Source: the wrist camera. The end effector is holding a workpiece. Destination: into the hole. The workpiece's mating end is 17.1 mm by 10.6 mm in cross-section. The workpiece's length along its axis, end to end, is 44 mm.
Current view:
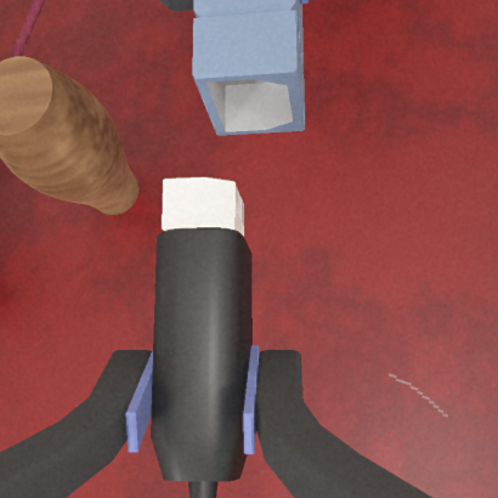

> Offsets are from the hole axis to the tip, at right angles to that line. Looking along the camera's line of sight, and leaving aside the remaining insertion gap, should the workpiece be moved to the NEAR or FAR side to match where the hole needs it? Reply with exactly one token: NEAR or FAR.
NEAR
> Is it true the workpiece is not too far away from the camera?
No
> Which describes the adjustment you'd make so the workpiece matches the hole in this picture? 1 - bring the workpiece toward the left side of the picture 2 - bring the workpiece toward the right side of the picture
2
